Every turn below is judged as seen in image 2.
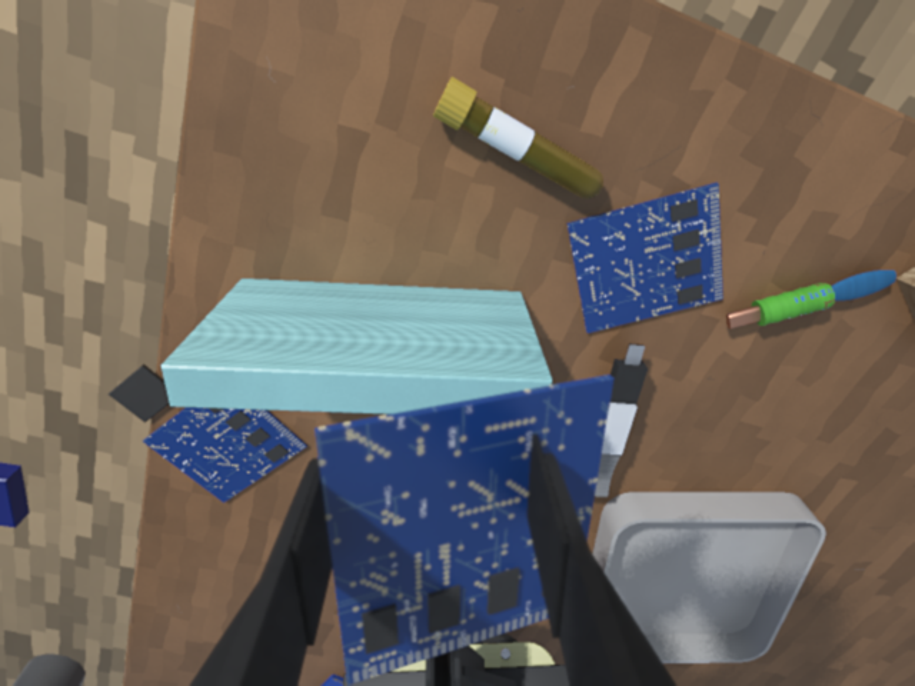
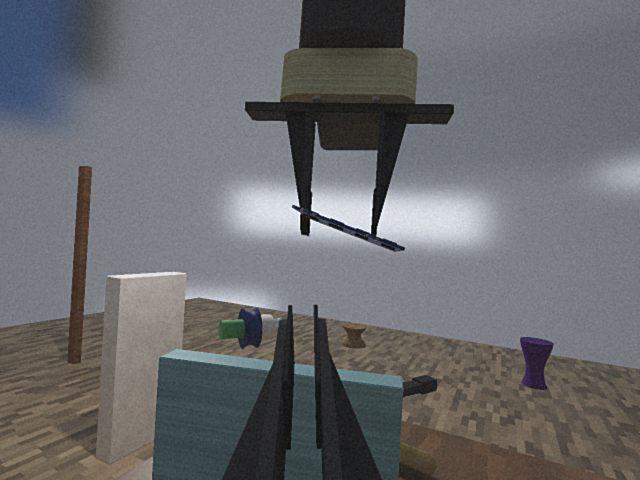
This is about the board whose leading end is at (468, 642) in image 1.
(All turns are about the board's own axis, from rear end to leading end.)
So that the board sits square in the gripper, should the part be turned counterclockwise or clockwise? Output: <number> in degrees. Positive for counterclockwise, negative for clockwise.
17.9
